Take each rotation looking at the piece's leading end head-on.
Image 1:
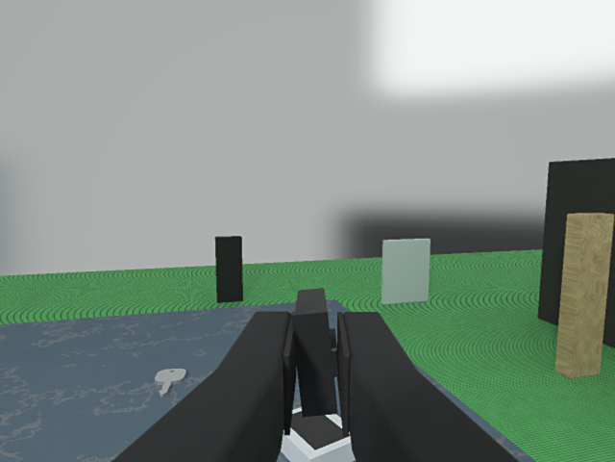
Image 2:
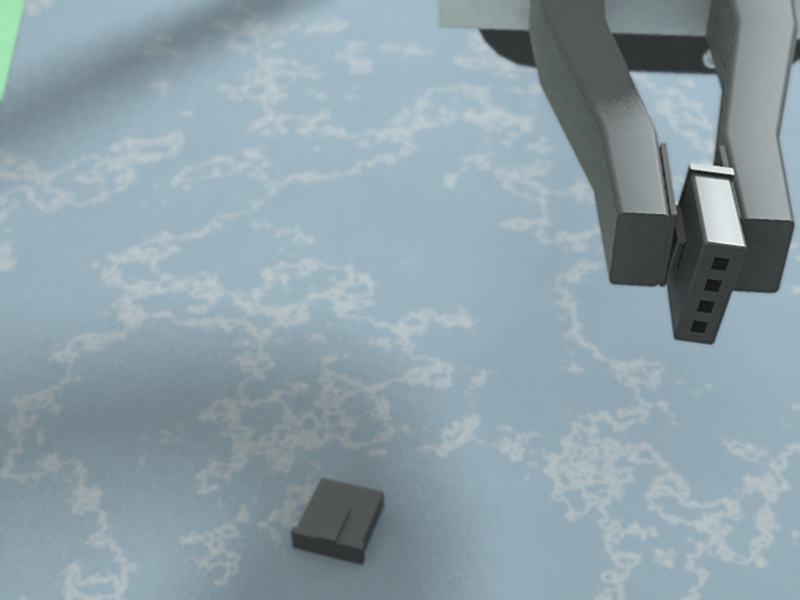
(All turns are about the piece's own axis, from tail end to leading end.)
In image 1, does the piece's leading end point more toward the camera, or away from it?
Away
